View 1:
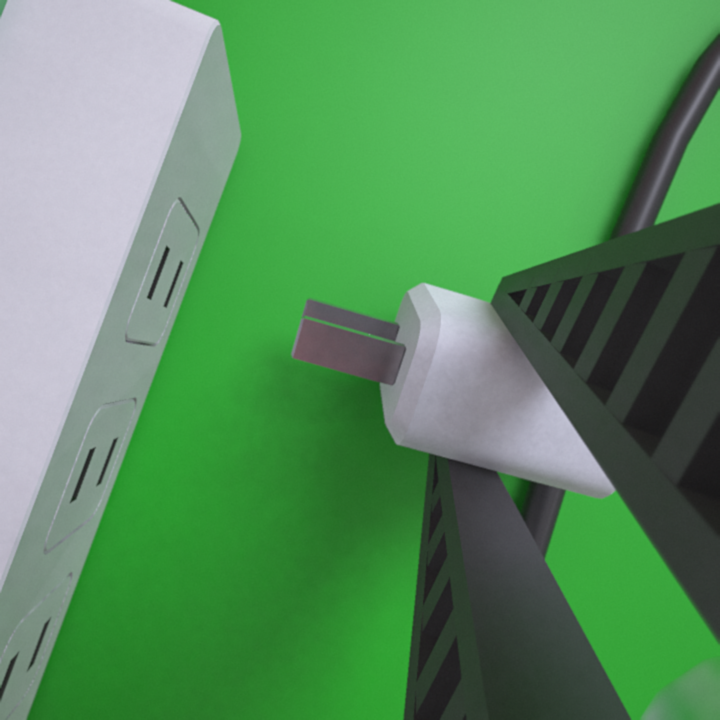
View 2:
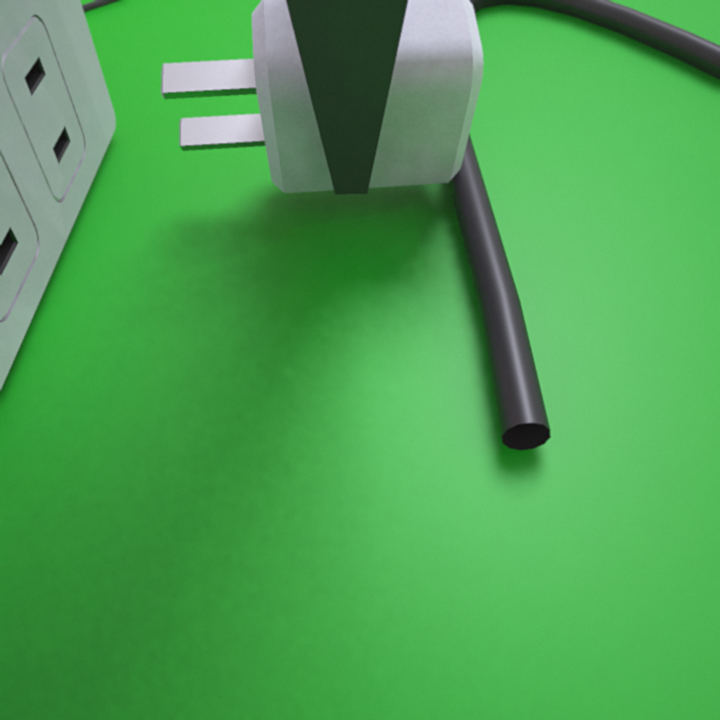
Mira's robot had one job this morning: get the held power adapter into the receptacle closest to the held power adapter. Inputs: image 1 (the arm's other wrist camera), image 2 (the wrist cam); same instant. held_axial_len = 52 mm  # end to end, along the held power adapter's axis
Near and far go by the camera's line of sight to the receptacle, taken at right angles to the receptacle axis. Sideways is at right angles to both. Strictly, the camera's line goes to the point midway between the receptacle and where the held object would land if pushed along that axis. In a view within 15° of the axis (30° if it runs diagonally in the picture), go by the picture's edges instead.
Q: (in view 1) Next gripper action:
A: Swing the held power adapter's tail end 4° down in the image, pivoting on its tip. Roll it 19° clockwise, as seen from its tail end. Then slide it straight in.
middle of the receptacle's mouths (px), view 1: (166,278)
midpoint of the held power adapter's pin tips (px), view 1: (299,325)
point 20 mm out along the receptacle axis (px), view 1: (290,324)
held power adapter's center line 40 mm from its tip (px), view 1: (537,393)
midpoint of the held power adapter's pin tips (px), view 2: (171,109)
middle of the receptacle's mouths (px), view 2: (49,111)
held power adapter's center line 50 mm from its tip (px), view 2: (452,93)
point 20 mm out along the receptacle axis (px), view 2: (163,109)
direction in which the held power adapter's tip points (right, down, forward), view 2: [-1.00, 0.08, -0.05]
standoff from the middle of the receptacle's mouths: 21.3 mm
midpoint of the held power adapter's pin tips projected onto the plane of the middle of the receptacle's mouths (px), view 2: (50,111)
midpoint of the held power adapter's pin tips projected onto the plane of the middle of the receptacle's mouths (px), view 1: (167,277)

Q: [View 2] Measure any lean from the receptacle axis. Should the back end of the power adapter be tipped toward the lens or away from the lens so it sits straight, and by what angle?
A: Toward the lens, 4°

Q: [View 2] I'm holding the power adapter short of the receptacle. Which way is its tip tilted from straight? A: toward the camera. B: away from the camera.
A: A
